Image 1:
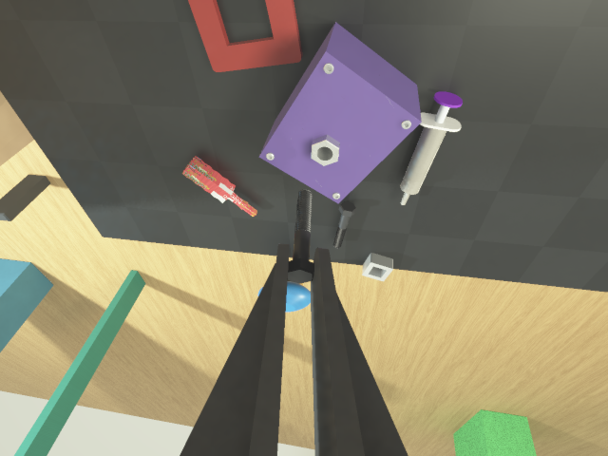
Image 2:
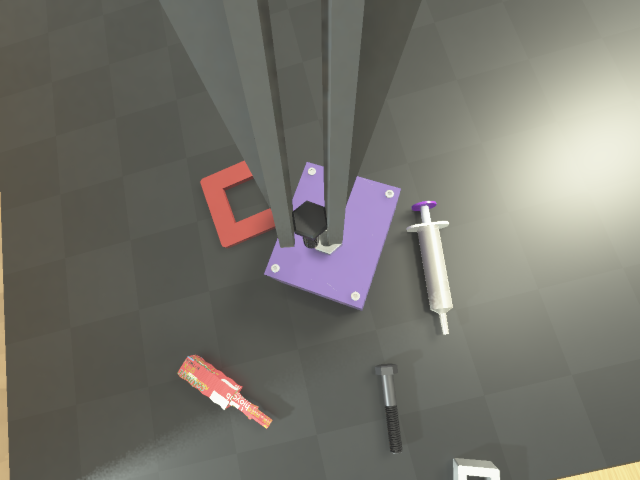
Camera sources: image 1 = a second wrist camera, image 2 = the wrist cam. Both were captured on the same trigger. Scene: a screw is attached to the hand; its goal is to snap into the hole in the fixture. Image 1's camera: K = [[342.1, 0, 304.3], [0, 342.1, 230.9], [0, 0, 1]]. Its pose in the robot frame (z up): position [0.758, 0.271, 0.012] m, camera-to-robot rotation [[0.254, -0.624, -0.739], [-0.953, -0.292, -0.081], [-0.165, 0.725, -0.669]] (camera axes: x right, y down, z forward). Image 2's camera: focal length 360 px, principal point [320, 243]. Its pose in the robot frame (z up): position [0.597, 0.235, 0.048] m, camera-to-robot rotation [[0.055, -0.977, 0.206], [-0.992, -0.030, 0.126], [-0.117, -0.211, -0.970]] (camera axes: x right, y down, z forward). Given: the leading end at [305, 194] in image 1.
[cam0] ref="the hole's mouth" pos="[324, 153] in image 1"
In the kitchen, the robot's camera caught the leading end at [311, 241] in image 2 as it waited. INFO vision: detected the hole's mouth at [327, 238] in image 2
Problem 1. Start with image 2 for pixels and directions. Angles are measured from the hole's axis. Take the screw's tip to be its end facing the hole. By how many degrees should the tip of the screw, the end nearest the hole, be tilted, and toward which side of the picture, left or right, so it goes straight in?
8° to the right
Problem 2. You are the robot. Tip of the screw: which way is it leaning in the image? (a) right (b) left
b
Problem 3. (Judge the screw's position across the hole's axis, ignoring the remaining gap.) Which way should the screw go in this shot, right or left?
It should go right.
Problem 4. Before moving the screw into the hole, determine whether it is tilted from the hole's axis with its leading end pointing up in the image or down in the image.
Up
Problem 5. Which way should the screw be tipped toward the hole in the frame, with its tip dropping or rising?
dropping
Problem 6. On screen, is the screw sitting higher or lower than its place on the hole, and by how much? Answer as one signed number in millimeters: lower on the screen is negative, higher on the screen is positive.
-7.8 mm
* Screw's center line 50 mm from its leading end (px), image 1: [299, 275]
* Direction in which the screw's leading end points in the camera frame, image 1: [0.05, -0.79, 0.61]
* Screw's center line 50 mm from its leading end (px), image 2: [309, 219]
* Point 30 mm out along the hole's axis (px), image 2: [321, 225]
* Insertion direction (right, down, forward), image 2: [0.12, 0.21, 0.97]
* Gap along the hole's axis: 29.0 mm
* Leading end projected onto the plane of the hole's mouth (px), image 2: [318, 252]
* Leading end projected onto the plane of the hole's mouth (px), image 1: [313, 162]
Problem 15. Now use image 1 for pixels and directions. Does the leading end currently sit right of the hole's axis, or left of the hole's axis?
Left
